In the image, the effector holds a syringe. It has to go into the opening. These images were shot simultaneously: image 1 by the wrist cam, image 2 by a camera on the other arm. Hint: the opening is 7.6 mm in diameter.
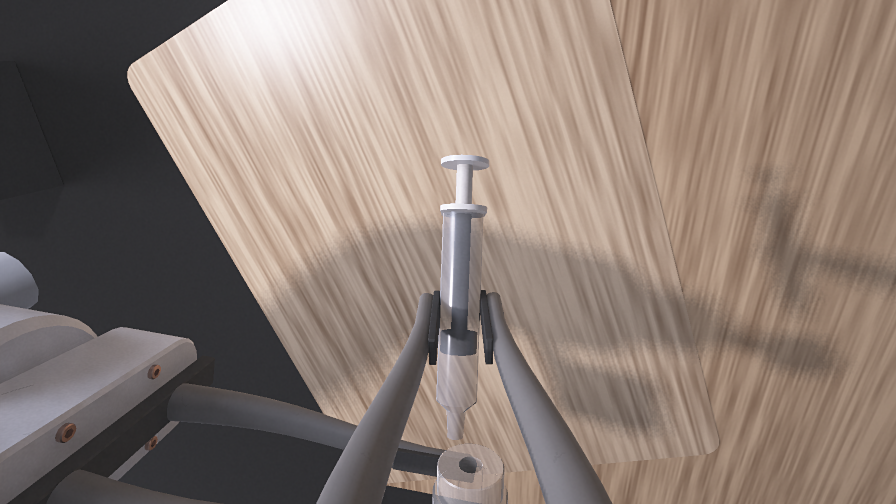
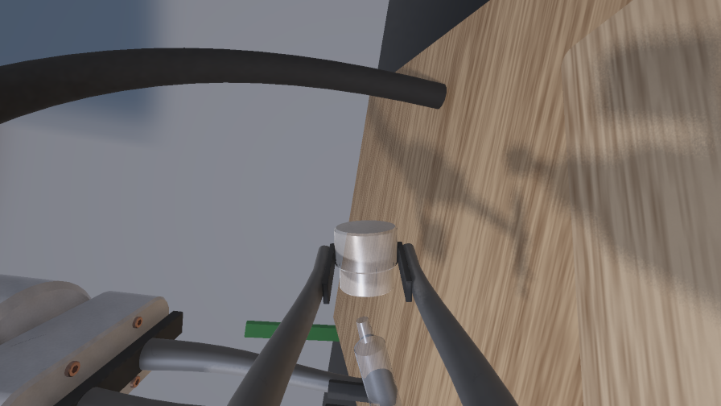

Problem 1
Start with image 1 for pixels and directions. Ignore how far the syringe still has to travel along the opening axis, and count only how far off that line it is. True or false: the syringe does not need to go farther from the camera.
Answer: False
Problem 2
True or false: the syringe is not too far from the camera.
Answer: True
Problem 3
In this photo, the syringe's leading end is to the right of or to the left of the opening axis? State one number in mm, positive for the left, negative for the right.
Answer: 5.0
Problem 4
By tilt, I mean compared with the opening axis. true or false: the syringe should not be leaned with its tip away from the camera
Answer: false
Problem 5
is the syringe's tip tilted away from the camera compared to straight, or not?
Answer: no
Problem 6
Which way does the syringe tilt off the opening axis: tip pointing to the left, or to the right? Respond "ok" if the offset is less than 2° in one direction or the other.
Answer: ok
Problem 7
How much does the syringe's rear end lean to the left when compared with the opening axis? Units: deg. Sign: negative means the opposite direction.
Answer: -0.9
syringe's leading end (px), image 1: x=455, y=436
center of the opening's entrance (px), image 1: x=470, y=464
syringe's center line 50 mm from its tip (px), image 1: x=461, y=273
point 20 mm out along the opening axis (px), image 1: x=472, y=407
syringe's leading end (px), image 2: x=362, y=319
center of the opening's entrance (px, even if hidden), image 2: x=367, y=286
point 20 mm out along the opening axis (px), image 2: x=368, y=333
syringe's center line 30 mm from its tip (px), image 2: x=381, y=387
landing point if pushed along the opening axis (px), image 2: x=361, y=291
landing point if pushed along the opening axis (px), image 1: x=454, y=469
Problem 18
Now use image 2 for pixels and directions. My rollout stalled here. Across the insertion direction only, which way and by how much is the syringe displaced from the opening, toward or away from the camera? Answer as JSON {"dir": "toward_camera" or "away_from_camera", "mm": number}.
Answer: {"dir": "toward_camera", "mm": 5.1}
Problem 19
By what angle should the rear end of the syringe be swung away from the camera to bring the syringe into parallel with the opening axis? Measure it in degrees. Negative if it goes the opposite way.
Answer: -1.2
